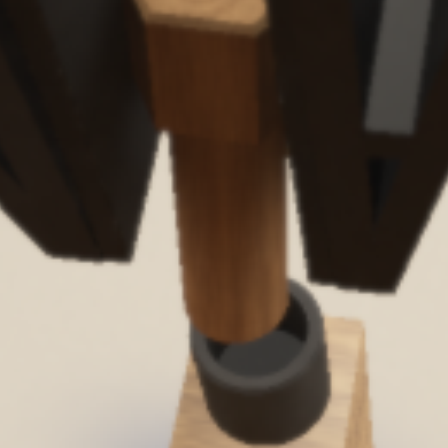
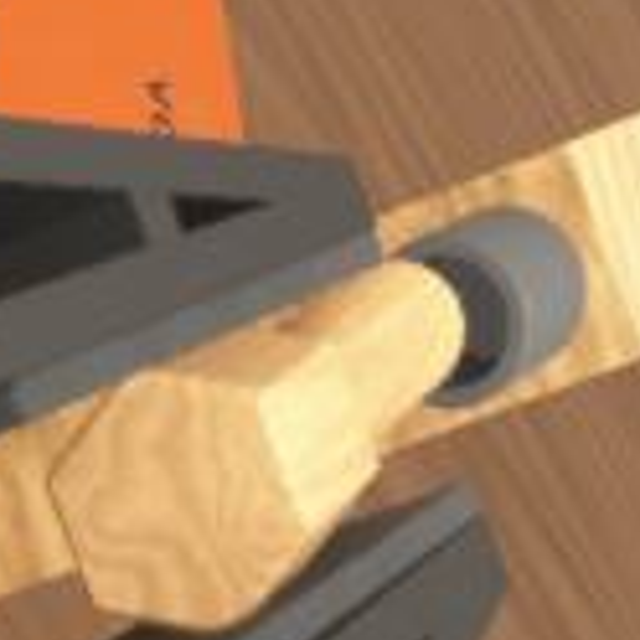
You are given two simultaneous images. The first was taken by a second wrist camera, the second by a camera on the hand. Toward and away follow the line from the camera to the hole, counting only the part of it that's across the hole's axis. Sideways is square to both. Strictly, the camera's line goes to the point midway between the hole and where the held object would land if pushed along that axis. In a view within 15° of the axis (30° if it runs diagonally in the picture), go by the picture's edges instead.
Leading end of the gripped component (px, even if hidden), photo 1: (236, 303)
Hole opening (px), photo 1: (256, 329)
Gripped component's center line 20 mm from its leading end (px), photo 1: (229, 162)
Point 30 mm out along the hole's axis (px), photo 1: (221, 153)
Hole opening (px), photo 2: (445, 322)
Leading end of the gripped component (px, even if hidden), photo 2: (400, 325)
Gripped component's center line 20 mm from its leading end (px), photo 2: (311, 396)
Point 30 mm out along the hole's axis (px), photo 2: (254, 426)
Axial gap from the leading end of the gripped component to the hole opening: 5.9 mm
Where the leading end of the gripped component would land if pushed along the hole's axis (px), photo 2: (433, 308)
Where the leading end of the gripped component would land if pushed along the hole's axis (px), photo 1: (242, 333)
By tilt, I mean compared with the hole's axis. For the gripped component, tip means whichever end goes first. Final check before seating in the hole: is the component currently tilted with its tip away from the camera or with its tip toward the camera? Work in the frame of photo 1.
It is tilted with its tip 5° toward the camera.
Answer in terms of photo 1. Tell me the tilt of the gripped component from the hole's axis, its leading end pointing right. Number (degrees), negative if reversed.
-5
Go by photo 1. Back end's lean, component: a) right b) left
a
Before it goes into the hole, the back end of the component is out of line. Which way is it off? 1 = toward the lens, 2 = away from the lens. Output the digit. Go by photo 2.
1
